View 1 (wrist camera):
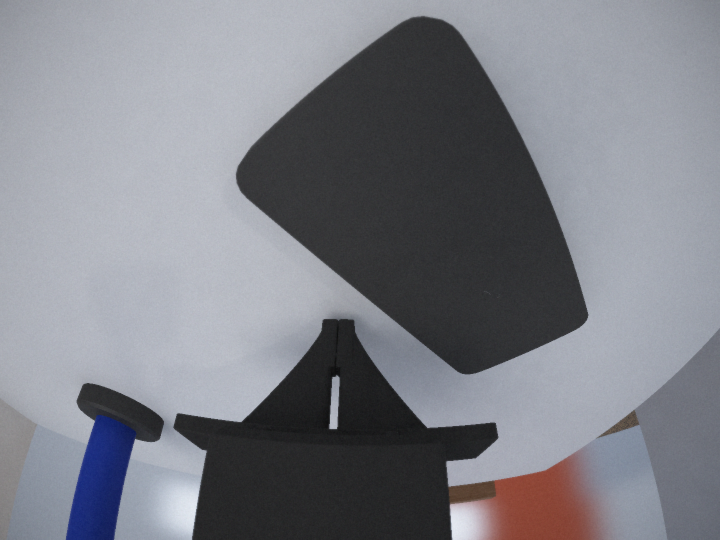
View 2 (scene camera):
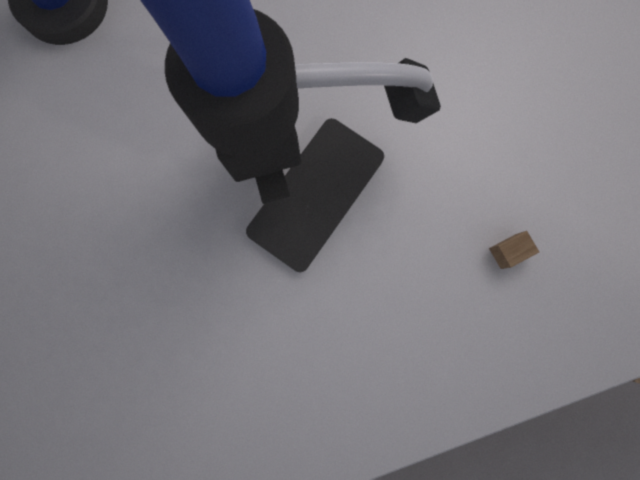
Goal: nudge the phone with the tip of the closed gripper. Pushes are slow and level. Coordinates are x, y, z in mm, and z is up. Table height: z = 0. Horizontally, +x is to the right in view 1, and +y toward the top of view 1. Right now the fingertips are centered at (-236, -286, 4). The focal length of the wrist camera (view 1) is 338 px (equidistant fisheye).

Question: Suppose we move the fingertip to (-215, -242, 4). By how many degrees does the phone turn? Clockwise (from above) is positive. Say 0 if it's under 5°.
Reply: 22
